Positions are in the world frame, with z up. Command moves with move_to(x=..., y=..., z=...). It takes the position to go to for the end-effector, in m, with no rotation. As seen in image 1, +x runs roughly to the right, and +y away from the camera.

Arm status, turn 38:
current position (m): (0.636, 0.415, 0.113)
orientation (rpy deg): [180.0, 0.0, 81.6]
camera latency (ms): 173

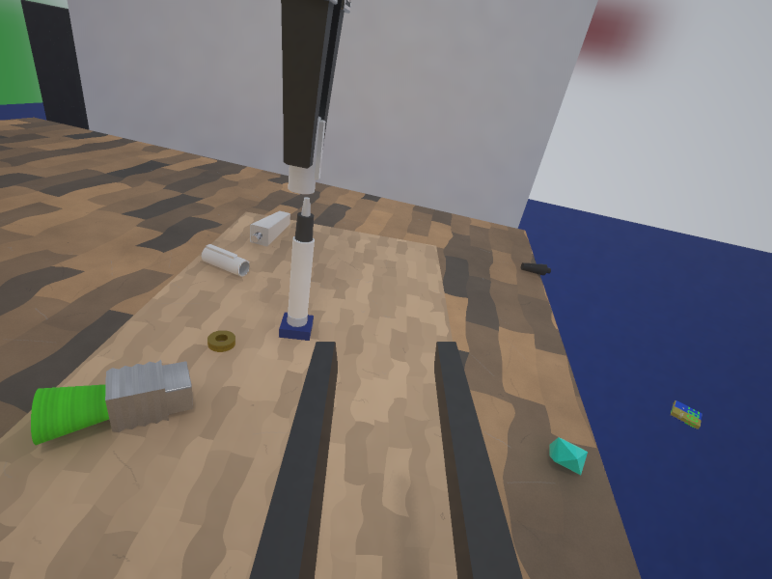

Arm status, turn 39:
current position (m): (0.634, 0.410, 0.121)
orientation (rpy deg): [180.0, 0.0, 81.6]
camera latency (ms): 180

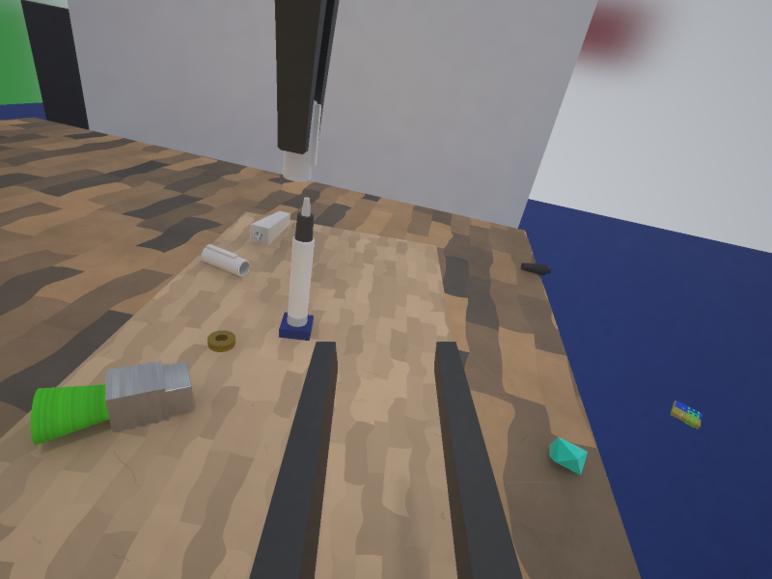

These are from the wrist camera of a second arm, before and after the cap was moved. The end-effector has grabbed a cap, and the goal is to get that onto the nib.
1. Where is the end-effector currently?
(0.634, 0.410, 0.121)
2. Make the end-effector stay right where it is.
move_to(x=0.634, y=0.410, z=0.121)
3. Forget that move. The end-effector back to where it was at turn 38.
move_to(x=0.636, y=0.415, z=0.113)
